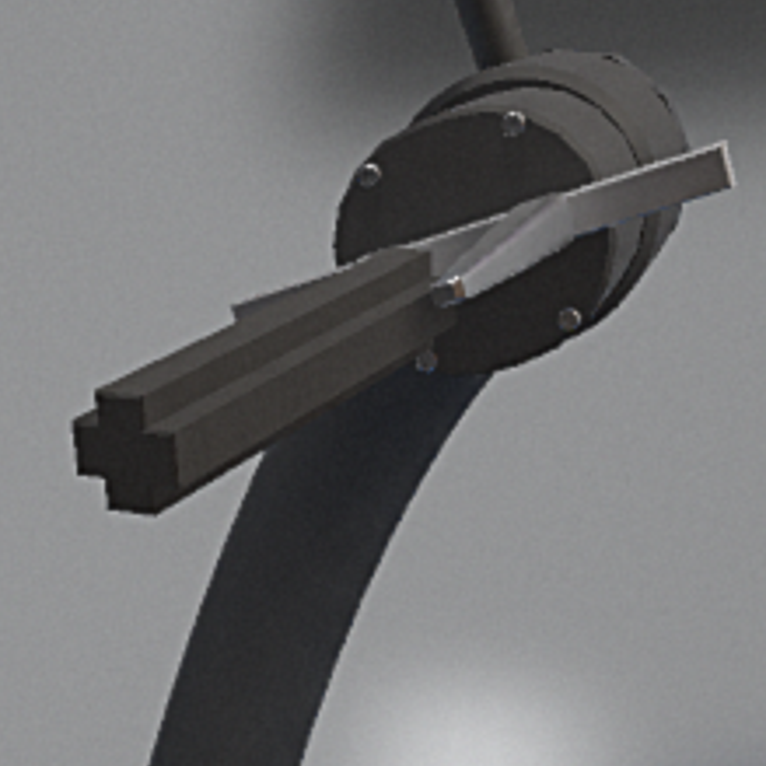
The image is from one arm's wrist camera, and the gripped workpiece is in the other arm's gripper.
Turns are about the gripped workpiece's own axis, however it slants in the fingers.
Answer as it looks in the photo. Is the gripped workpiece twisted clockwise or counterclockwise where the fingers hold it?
Clockwise
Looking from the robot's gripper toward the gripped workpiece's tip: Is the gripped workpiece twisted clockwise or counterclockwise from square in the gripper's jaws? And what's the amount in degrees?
Counterclockwise, 17°
